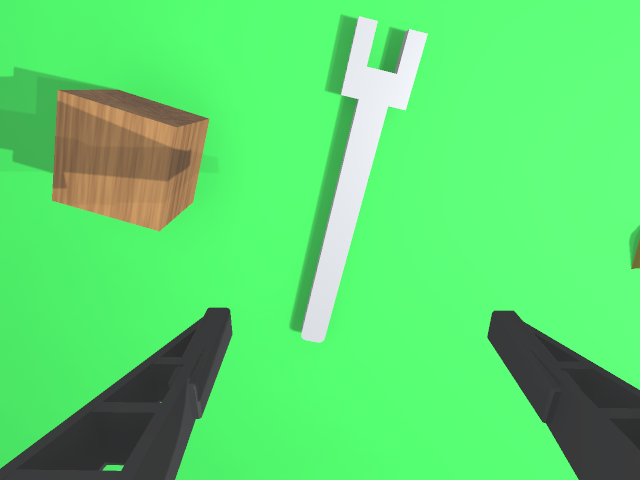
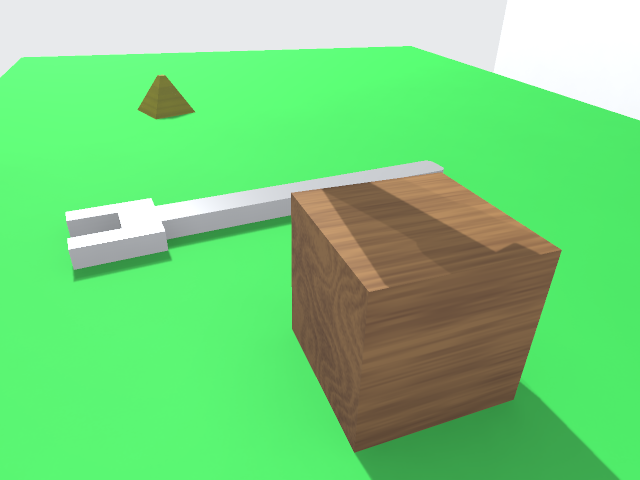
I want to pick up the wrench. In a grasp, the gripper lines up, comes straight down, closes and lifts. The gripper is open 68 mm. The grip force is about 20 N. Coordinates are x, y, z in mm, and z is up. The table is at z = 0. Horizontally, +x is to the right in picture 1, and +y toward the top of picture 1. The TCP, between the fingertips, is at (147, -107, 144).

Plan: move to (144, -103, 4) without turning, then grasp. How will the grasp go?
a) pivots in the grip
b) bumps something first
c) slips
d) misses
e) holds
e
